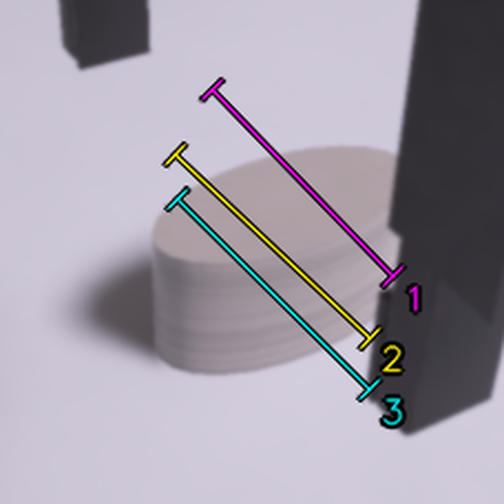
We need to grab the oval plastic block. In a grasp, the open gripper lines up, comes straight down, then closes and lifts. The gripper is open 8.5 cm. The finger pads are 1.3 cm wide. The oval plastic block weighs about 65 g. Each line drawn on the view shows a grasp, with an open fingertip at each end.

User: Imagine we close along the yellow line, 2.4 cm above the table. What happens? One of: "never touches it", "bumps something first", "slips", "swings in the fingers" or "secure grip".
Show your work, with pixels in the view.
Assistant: Open fingertips: (175, 154) and (370, 338)
Way in: clear.
The fingers overlap it by 1.3 cm from their tips.
Width at the pads: 3.5 cm
Once gripped, the pads press on it head-on.
Weight: about 65 g
Center of mass: (282, 257), 0.4 cm horizontally from the middle of where it's gripped
The pads can hold that.
Answer: secure grip
